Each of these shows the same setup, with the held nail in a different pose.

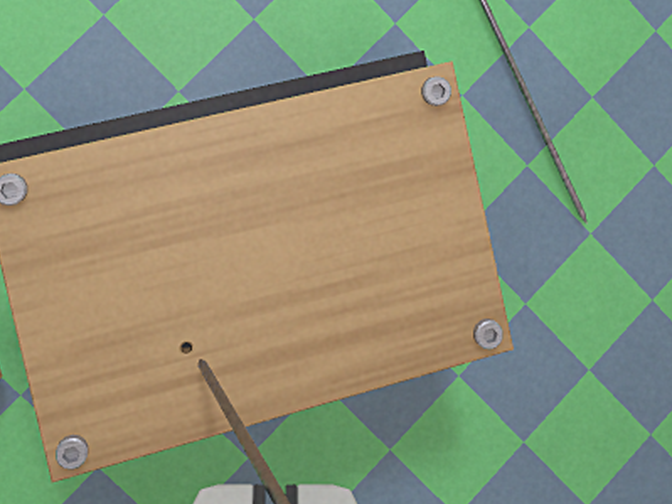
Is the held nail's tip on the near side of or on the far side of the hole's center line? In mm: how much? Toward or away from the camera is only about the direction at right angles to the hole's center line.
Far side, 2.5 mm
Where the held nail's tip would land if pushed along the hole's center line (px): (199, 359)

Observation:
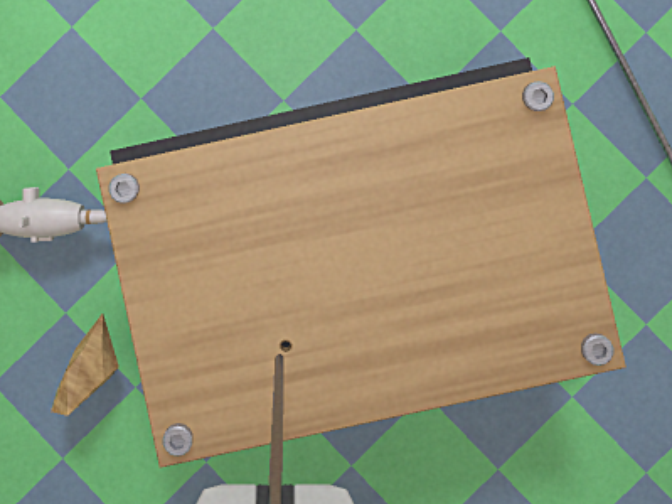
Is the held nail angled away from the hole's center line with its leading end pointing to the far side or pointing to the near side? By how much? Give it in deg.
Near side, 2 degrees
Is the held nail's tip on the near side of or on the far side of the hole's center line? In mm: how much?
Far side, 1.1 mm
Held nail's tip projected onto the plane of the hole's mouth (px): (279, 351)

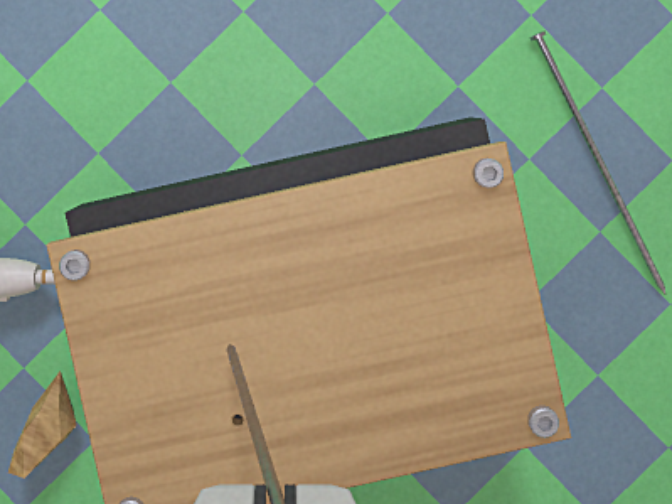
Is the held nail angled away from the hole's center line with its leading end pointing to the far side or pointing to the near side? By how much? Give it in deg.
Near side, 1 degree
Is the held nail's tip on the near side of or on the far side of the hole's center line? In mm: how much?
Near side, 17.3 mm
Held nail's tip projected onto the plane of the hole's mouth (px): (231, 338)

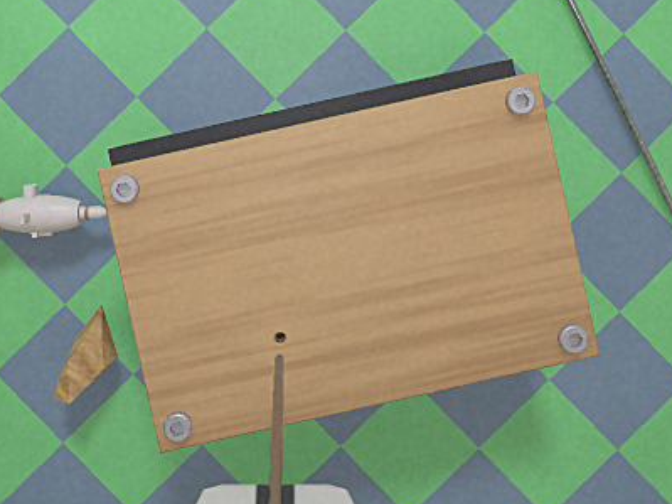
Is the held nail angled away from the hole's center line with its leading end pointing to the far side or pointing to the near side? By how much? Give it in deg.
0 degrees
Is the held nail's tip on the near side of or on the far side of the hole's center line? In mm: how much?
0.0 mm
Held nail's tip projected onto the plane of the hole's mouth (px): (280, 338)

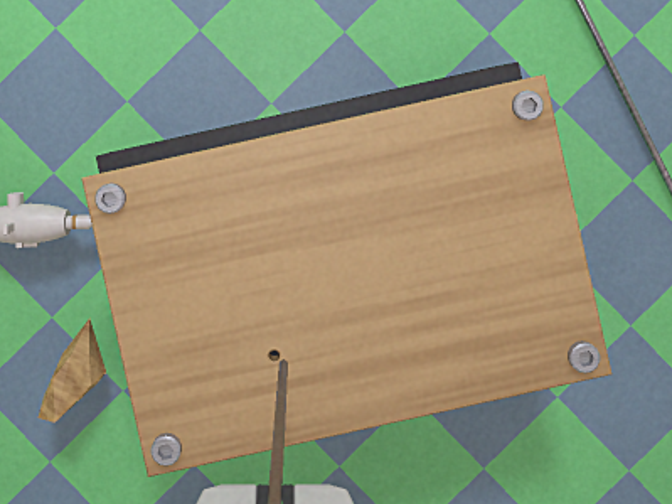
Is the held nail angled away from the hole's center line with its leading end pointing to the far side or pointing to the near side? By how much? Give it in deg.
Far side, 1 degree
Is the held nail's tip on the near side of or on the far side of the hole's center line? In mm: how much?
Far side, 0.1 mm
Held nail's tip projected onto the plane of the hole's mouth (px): (283, 357)

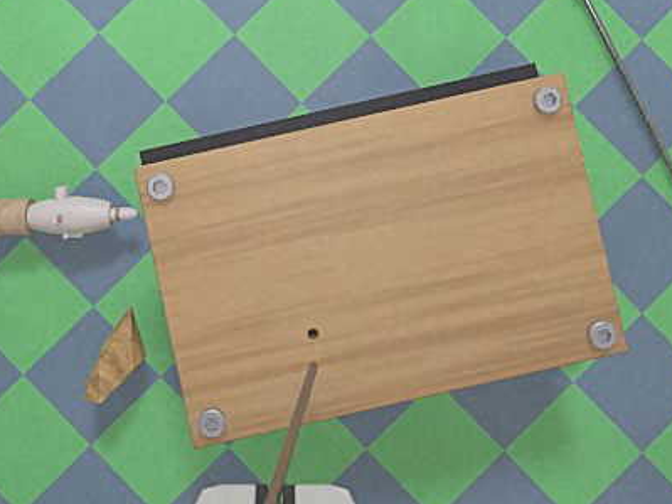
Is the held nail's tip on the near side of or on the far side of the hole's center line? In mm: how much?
Far side, 2.0 mm
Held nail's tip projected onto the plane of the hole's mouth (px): (312, 343)

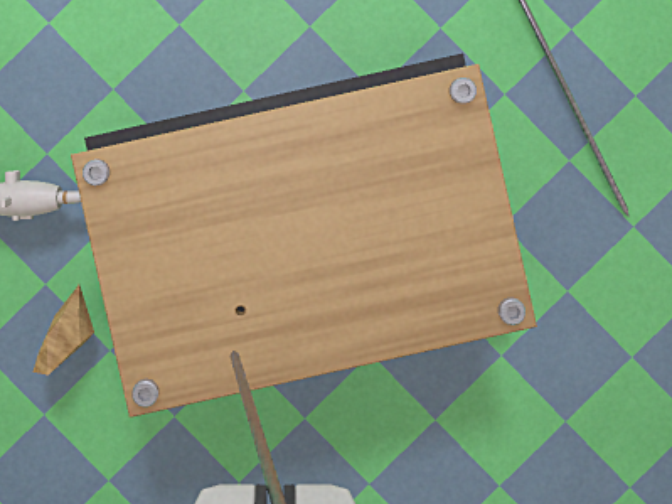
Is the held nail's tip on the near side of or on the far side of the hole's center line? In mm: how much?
Far side, 1.4 mm
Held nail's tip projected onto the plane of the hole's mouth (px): (240, 317)

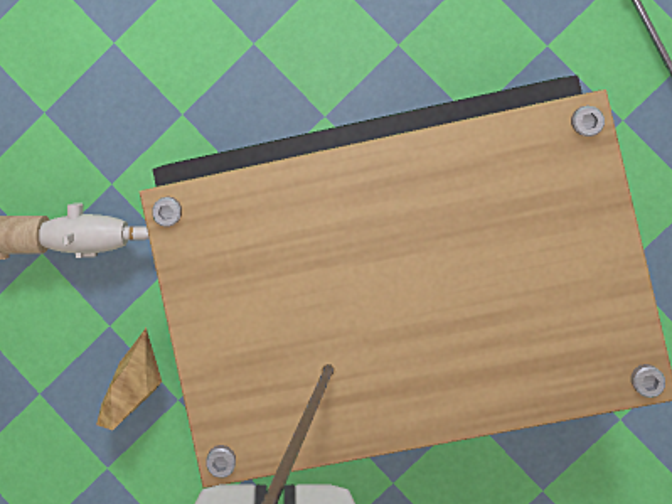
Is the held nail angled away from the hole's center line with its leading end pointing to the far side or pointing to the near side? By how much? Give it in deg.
Far side, 1 degree
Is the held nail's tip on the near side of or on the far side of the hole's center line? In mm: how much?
Near side, 2.3 mm
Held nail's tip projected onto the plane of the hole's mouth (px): (330, 361)
